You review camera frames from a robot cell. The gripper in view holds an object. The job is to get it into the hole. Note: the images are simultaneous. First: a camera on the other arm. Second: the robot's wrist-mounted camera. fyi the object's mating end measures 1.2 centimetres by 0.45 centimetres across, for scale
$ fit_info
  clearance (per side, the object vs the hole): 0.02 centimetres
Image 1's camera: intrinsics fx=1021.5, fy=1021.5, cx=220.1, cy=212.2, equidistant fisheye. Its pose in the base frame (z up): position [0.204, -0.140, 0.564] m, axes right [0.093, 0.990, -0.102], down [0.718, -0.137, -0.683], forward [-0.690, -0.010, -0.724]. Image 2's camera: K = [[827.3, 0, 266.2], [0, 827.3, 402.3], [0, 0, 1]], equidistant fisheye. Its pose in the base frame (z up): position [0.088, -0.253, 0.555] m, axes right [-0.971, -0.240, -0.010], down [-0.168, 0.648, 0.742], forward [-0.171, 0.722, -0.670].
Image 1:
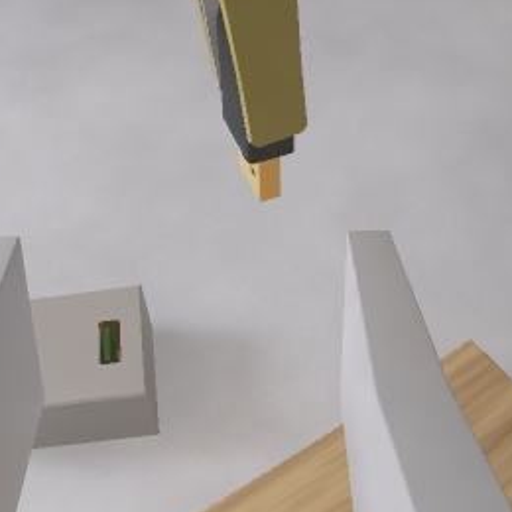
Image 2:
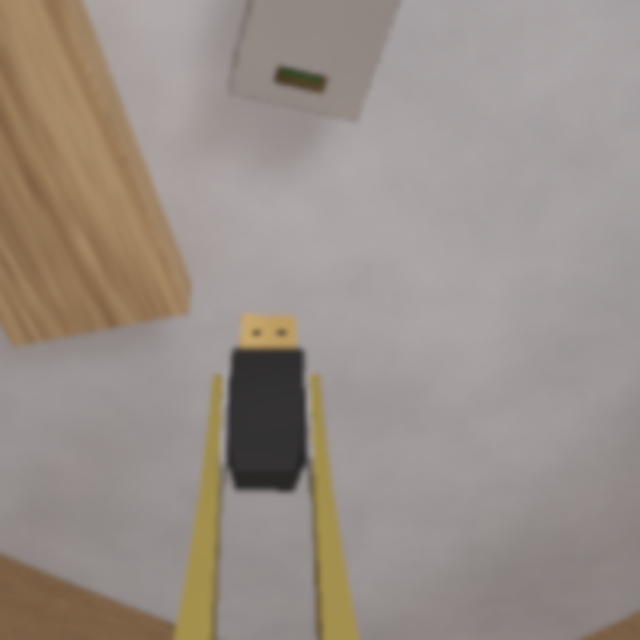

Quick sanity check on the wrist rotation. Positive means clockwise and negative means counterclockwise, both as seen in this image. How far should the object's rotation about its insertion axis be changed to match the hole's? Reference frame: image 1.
14°
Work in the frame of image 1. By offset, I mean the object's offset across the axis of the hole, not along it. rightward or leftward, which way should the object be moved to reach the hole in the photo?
leftward
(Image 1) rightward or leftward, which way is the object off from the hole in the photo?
rightward
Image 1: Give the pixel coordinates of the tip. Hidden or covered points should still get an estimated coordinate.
(259, 180)
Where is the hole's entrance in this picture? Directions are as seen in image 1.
(109, 341)
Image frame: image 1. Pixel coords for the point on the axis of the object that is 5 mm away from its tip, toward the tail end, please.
(259, 162)
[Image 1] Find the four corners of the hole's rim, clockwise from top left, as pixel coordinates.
(98, 321), (119, 319), (121, 362), (99, 364)
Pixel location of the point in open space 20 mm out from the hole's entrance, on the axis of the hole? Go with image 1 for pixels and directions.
(92, 287)
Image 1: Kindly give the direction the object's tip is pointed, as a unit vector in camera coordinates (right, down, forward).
[0.05, 0.69, 0.72]
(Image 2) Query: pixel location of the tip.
(269, 321)
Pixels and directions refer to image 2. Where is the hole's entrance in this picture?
(300, 79)
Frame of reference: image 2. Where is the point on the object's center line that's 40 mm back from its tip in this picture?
(265, 470)
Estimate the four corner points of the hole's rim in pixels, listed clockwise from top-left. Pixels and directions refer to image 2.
(277, 64), (329, 76), (323, 94), (272, 82)
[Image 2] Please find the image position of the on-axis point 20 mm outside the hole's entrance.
(302, 119)
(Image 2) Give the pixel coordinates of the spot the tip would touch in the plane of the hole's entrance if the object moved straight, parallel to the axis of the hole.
(270, 210)
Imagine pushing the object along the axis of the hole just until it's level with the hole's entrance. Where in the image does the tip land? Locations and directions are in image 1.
(273, 311)
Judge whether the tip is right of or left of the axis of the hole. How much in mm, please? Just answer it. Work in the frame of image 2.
Left, 8 mm
